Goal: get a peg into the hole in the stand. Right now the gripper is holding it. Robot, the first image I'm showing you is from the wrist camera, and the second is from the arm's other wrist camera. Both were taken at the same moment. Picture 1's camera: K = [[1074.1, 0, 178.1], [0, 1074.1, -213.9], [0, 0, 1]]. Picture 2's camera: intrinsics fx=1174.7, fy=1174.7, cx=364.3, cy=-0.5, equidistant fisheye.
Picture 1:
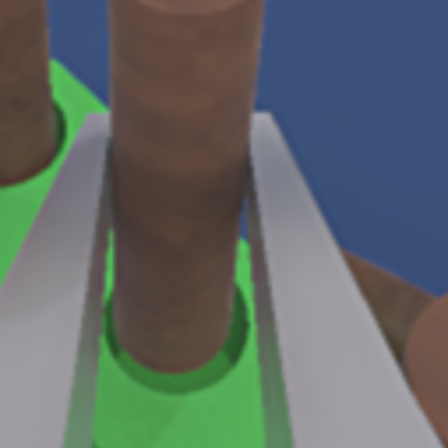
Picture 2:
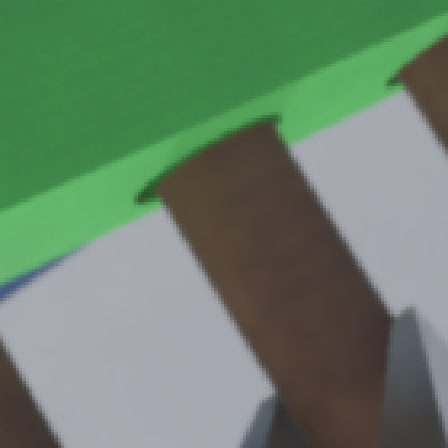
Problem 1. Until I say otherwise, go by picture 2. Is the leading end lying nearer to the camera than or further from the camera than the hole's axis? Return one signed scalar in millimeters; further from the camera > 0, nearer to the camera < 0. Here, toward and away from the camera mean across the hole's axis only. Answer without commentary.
0.3

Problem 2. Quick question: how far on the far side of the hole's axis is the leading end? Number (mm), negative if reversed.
0.3

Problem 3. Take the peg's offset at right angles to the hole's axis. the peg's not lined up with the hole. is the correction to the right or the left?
to the left

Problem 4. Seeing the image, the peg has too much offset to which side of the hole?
The right
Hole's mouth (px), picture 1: (176, 318)
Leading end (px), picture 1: (172, 314)
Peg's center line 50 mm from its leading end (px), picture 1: (181, 102)
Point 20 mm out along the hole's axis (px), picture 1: (180, 243)
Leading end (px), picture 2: (215, 158)
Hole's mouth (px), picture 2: (208, 160)
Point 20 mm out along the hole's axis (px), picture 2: (289, 294)
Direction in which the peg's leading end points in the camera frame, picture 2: [-0.53, -0.82, 0.22]
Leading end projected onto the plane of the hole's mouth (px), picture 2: (214, 157)
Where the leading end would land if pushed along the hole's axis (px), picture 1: (172, 314)

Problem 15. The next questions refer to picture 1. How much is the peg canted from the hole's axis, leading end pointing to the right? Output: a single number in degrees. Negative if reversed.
0
